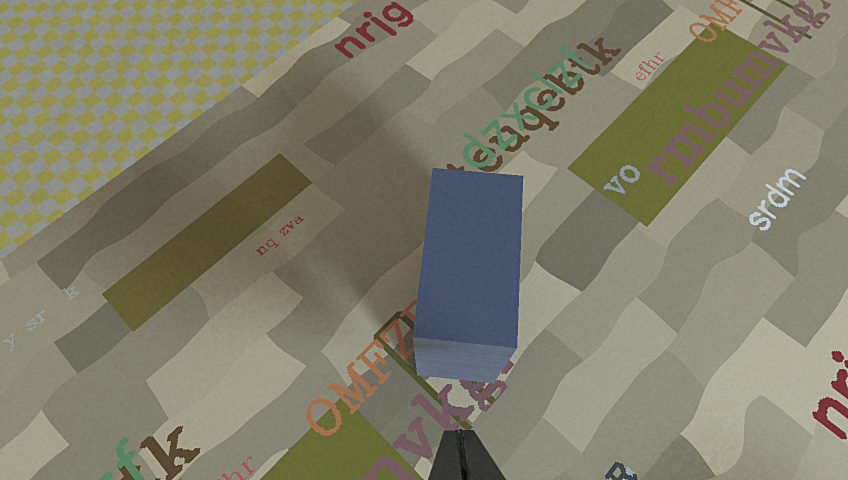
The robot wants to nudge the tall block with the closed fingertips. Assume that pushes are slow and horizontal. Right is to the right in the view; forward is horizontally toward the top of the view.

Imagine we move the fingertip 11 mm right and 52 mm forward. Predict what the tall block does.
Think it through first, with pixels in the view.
The push goes from (458, 452) to (483, 304).
In the view, it goes mostly up.
The center of mass is at (465, 284). Projected to the push's height, it's at (468, 271).
The push's line passes right of the center of mass.
Pushing up, right of the center of mass, turns it counterclockwise.
Answer: It slides, and turns counterclockwise by about 10° (seen from above).
